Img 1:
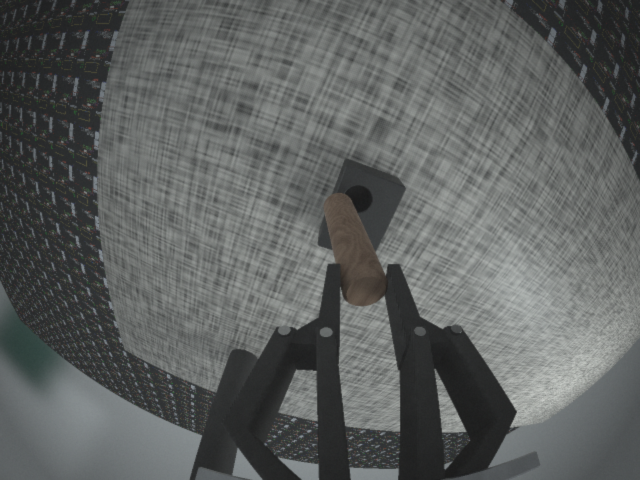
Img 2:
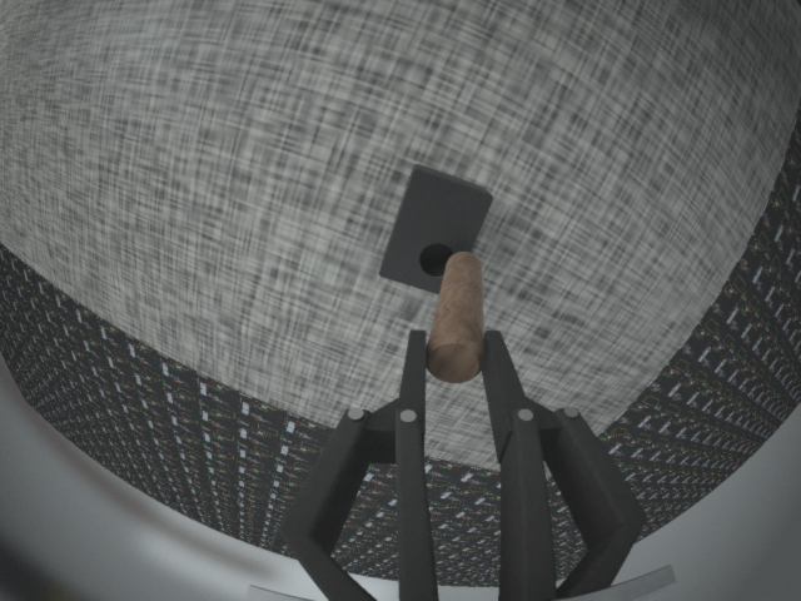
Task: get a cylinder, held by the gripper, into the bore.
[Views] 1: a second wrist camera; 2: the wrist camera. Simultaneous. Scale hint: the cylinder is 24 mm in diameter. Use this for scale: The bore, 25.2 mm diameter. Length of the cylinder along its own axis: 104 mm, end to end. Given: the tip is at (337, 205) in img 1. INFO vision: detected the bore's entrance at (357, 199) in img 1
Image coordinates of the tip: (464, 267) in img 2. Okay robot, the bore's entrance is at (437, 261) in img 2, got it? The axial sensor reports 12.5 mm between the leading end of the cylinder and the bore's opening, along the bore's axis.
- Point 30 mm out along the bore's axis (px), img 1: (360, 213)
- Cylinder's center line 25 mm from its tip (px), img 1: (342, 219)
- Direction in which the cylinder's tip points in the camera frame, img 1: [-0.08, -0.52, 0.85]
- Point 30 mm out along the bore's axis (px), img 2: (439, 279)
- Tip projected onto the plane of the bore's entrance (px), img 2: (462, 260)
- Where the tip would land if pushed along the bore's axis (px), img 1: (337, 200)
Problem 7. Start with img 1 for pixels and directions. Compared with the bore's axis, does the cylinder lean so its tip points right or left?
Left
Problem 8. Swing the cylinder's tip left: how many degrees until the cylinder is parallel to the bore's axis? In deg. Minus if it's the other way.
-8
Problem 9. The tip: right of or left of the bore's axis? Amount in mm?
17.4 mm left
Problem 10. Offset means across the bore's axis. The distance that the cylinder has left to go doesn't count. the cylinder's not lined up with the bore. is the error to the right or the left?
to the left
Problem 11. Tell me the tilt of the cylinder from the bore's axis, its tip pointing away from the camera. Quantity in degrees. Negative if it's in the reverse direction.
-3
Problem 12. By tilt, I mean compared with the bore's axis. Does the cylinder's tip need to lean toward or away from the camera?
It needs to lean away from the camera.
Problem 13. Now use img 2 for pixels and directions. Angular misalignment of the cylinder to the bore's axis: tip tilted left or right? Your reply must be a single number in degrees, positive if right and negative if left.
+8
